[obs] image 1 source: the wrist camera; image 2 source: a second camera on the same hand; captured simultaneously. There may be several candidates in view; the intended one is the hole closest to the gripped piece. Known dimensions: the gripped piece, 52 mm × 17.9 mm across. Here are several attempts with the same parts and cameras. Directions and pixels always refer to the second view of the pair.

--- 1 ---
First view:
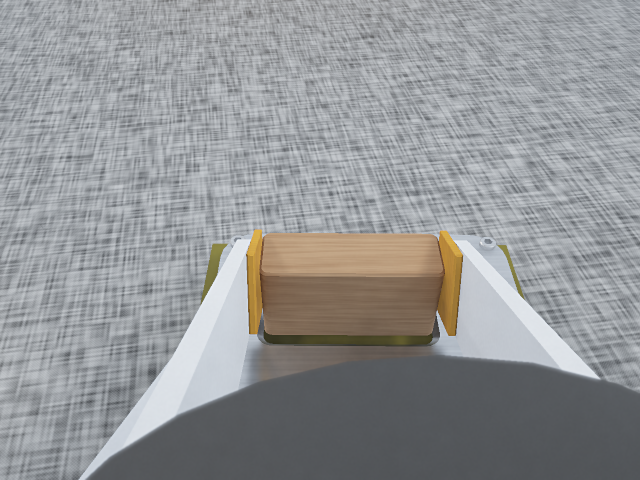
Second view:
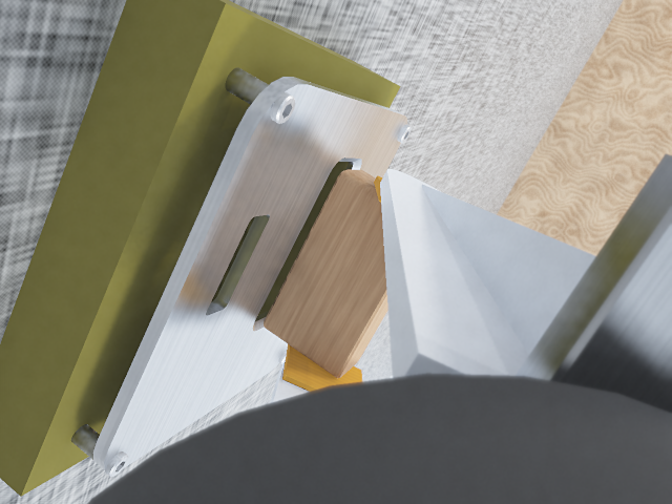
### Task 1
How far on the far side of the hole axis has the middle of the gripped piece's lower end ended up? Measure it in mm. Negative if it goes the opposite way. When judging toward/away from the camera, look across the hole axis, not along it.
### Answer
0.0
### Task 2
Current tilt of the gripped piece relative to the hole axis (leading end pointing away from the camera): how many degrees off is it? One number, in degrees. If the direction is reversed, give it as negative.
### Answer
0
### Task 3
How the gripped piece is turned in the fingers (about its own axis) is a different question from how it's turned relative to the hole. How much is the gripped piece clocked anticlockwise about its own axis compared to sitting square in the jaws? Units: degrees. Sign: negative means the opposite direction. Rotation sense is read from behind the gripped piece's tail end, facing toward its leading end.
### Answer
0
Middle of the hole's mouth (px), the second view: (307, 245)

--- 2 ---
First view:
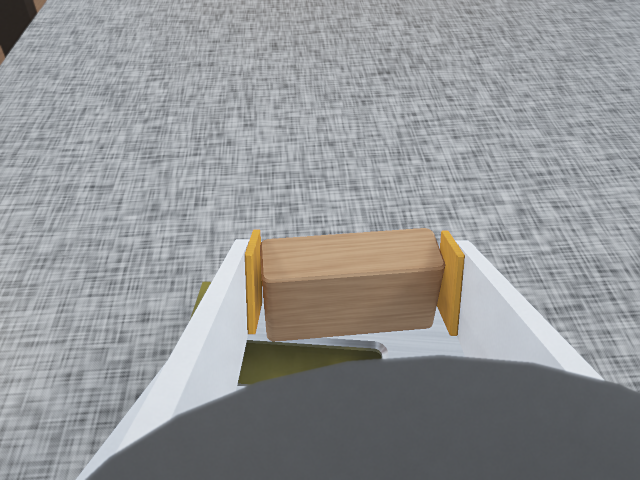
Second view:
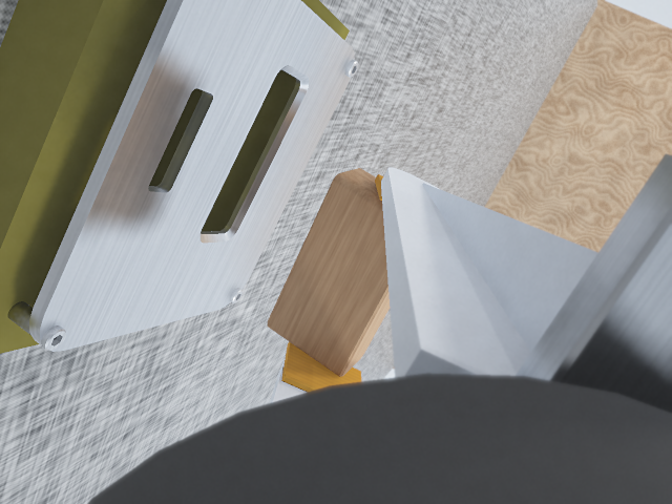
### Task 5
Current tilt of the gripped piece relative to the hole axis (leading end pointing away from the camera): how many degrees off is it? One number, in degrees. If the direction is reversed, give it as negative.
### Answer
0
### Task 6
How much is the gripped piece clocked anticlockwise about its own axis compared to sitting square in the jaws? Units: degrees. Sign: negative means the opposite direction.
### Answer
7
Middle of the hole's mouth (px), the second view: (255, 159)
